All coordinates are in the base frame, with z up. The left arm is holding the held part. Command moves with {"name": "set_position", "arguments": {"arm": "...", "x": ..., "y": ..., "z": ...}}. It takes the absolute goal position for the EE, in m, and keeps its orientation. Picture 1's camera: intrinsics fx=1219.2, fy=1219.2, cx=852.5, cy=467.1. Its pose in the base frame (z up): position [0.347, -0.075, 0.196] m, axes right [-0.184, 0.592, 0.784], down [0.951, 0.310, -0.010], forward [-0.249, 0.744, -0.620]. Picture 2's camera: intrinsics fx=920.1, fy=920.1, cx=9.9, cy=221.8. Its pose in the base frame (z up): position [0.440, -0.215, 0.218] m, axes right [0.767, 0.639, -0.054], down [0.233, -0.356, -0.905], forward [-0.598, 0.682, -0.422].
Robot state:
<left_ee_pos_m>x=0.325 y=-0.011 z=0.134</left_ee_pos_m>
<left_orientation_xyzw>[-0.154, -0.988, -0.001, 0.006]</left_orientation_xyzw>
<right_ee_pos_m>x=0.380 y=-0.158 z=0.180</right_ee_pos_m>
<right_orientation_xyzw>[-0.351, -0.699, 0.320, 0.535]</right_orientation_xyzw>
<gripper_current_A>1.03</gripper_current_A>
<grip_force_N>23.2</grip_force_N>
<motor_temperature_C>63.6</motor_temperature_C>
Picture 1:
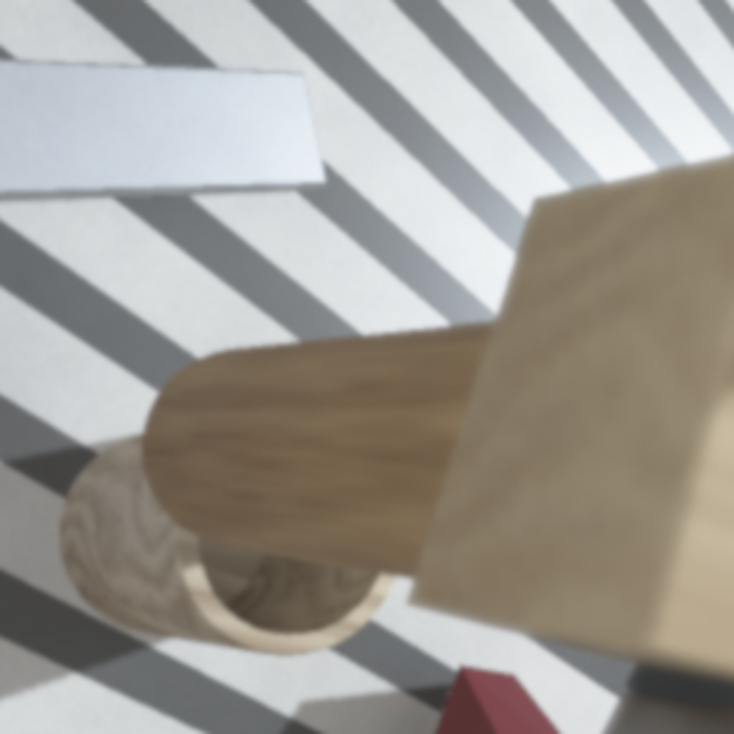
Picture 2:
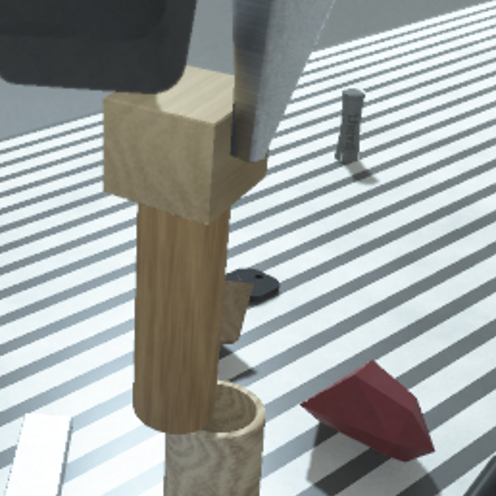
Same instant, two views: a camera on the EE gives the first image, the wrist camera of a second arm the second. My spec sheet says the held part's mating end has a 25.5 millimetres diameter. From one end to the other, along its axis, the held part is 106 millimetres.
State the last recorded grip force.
23.2 N
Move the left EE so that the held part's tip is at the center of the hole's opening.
{"name": "set_position", "arguments": {"arm": "left", "x": 0.334, "y": 0.000, "z": 0.131}}
